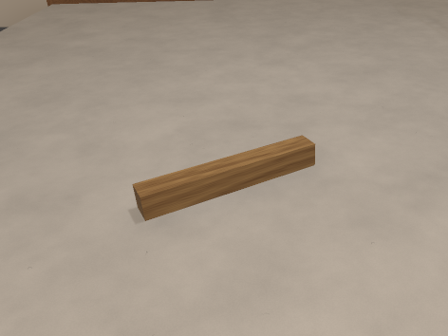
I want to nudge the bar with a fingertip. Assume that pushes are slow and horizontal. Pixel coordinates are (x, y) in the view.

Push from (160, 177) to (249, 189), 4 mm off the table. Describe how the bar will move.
It slides, and turns counterclockwise by about 25° (seen from above).
